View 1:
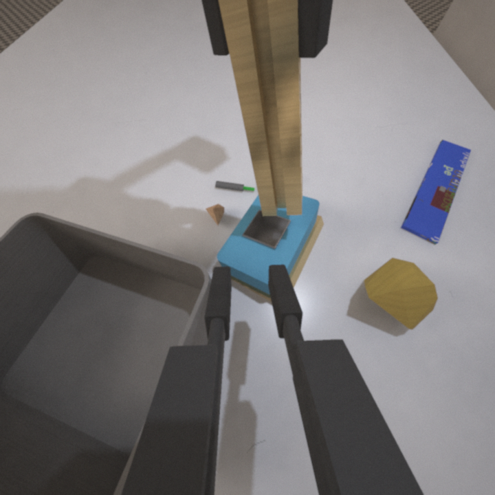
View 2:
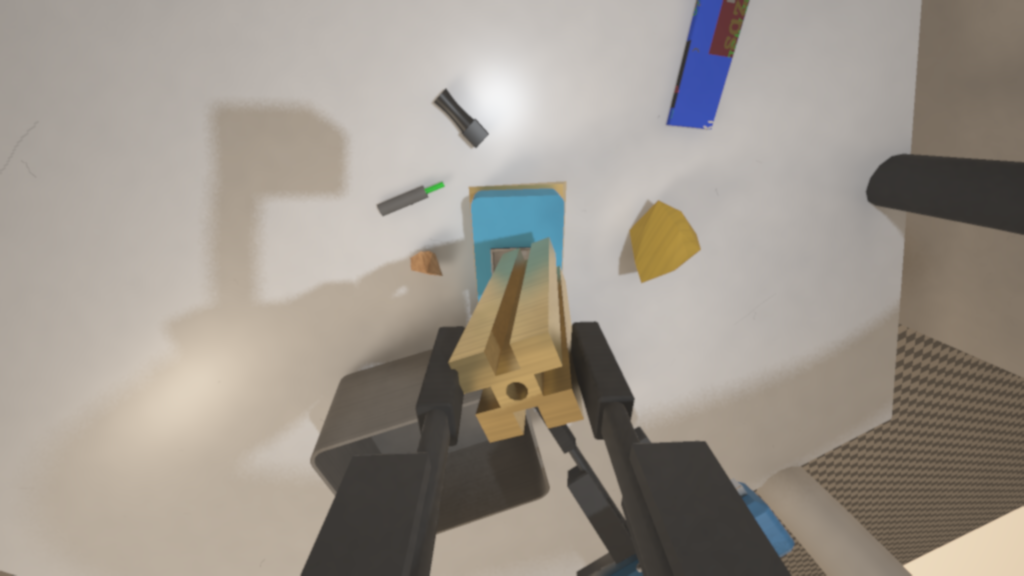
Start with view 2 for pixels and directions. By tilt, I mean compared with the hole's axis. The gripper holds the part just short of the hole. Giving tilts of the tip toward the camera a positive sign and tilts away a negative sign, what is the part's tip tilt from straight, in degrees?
-7°

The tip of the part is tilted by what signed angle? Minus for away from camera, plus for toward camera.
-7°

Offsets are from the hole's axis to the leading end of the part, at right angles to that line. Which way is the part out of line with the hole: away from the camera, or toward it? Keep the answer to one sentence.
It is out of line toward the camera.

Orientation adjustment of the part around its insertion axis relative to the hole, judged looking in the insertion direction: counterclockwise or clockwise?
clockwise

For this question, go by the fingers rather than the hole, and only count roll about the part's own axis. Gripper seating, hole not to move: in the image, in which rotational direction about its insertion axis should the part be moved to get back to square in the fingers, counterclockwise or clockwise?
Clockwise

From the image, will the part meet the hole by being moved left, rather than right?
Yes

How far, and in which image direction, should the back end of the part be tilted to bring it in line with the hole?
7° to the right
